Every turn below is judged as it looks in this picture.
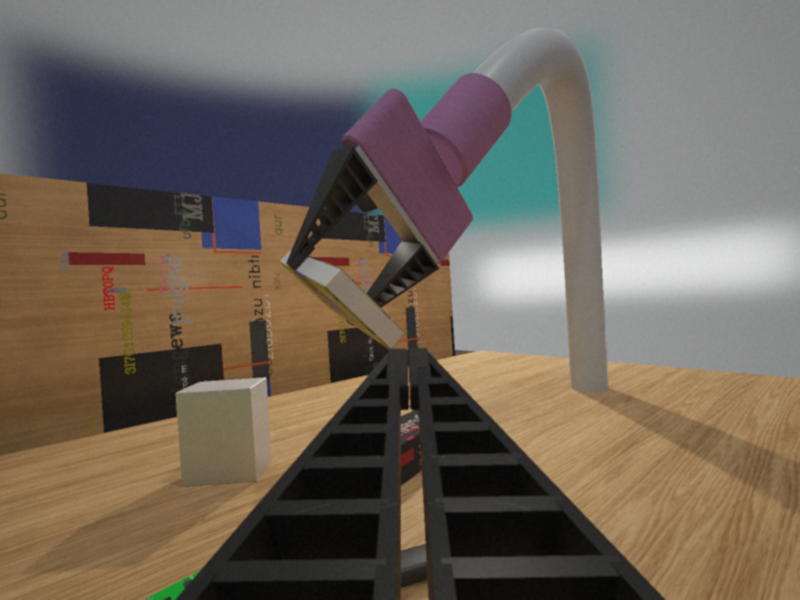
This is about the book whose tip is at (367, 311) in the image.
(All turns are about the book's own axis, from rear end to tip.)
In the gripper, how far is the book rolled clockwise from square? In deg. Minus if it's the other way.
0
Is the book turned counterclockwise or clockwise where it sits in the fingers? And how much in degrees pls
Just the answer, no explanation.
0°
